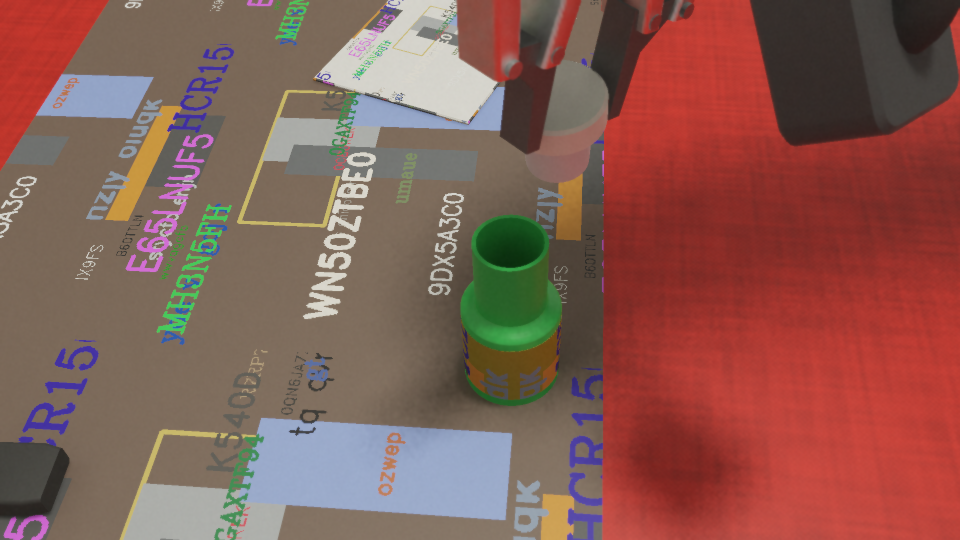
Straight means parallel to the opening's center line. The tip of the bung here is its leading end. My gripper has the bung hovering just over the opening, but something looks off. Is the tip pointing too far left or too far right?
Too far right.

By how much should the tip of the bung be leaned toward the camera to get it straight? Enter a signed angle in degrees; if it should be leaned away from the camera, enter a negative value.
8°

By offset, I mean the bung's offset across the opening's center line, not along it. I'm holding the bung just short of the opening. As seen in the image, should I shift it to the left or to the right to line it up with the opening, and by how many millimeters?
To the left, 14 mm

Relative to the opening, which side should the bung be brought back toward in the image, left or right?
Left

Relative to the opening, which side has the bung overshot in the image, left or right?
Right

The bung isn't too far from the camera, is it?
Yes, it is.

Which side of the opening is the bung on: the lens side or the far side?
the far side

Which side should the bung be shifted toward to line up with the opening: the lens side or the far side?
the lens side
